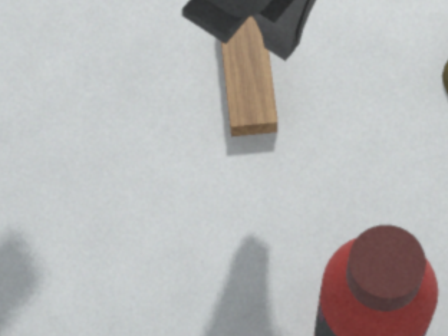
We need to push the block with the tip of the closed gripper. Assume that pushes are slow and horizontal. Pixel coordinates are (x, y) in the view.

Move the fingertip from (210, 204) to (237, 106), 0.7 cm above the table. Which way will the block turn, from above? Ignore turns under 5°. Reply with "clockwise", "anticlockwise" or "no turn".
no turn
